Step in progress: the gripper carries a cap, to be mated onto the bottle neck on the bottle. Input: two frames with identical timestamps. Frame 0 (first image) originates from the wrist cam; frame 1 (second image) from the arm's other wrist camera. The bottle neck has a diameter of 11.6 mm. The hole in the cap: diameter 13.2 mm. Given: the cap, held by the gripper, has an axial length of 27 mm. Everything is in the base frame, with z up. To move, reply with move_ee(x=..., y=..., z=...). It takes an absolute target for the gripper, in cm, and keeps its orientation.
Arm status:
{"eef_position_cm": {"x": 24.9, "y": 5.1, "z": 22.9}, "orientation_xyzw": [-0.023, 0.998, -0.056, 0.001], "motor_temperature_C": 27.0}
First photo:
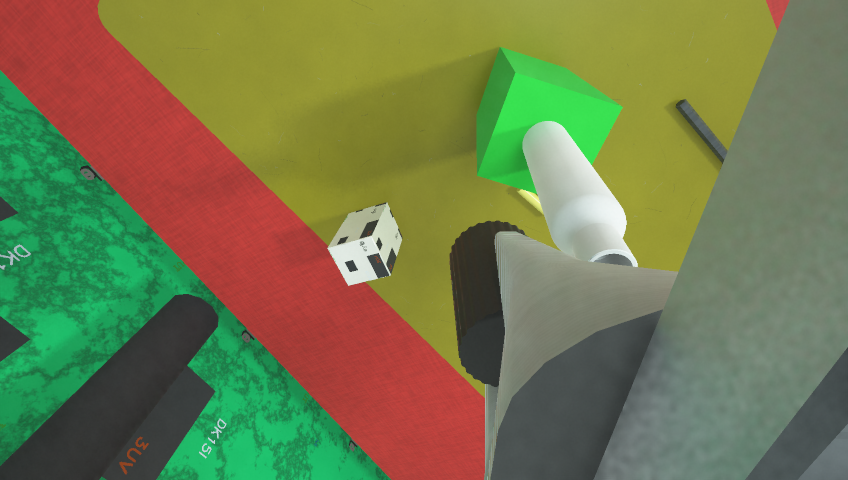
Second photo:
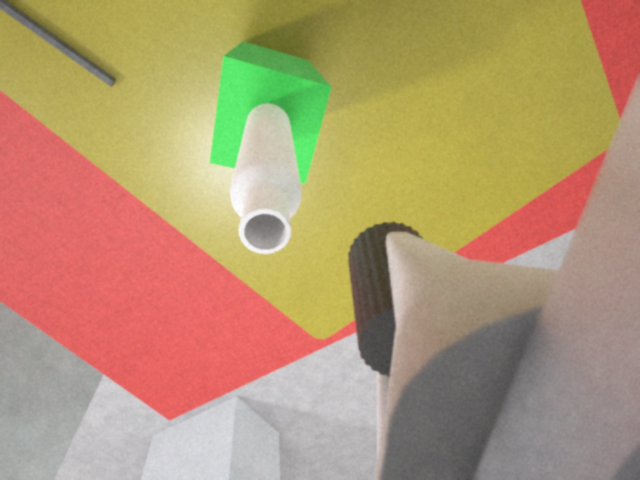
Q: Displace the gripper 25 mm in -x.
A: move_ee(x=22.4, y=5.1, z=22.9)

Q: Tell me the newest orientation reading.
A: [-0.023, 0.998, -0.056, 0.001]
